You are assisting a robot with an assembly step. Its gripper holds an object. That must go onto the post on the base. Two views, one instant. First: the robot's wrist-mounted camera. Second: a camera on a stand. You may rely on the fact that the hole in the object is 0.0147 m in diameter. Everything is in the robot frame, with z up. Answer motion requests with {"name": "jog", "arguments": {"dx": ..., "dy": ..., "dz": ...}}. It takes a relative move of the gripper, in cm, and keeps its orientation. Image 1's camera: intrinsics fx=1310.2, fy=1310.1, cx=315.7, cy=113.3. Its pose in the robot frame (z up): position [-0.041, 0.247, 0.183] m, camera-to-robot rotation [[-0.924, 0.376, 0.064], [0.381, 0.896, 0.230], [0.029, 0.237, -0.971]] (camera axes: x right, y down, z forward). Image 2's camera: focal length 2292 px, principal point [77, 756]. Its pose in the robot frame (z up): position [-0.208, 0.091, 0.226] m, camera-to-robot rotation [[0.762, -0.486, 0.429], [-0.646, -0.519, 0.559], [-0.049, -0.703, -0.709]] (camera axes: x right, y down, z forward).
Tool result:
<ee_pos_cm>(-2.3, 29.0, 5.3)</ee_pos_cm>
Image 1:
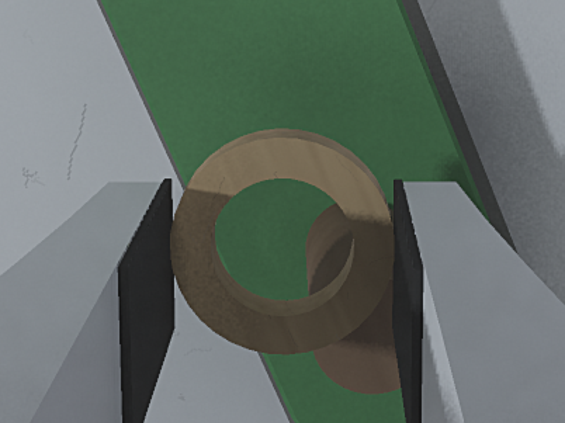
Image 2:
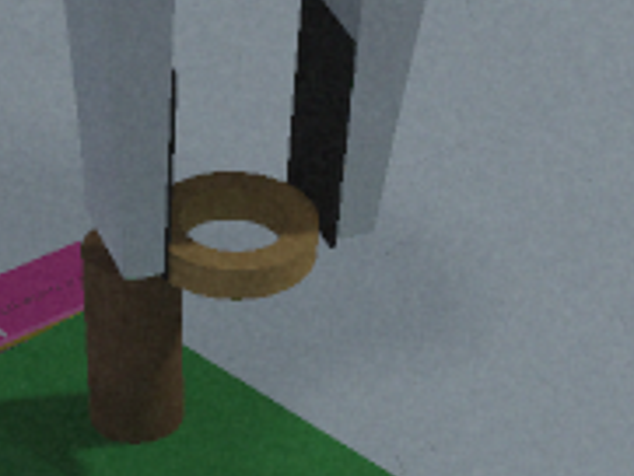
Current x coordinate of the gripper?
-2.3 cm
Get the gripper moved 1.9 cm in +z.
{"name": "jog", "arguments": {"dx": 0.0, "dy": 0.0, "dz": 1.9}}
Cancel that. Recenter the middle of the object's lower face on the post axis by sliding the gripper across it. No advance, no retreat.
{"name": "jog", "arguments": {"dx": -0.4, "dy": 1.7, "dz": 0.0}}
